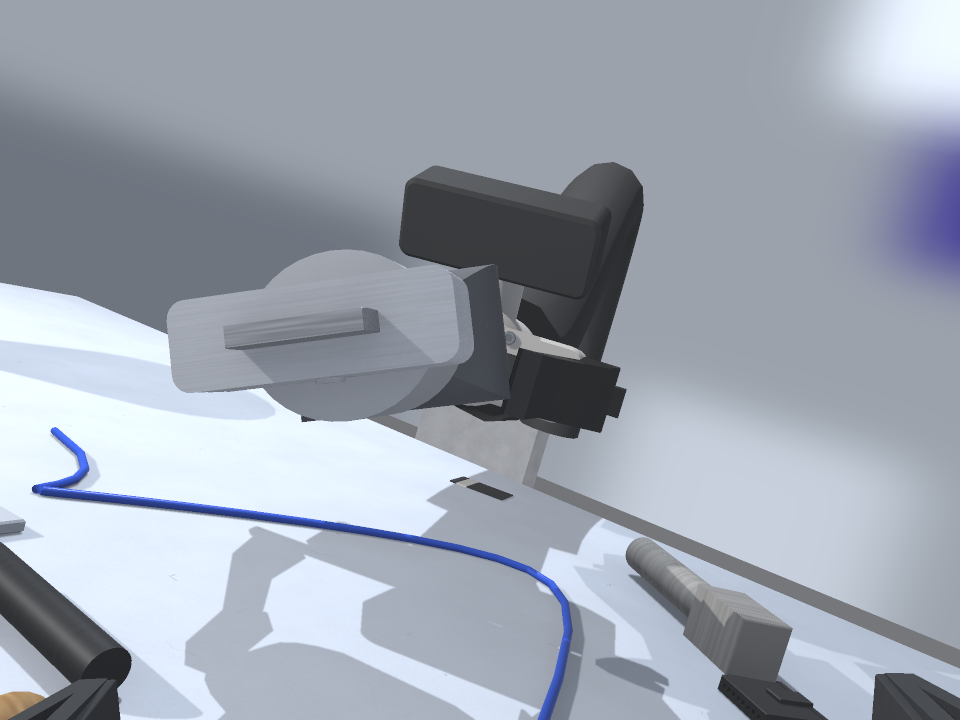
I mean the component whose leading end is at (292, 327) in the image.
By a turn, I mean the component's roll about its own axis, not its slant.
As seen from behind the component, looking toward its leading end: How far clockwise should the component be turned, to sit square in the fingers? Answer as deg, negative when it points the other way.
-24
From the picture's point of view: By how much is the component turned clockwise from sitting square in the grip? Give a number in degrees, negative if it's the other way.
-24
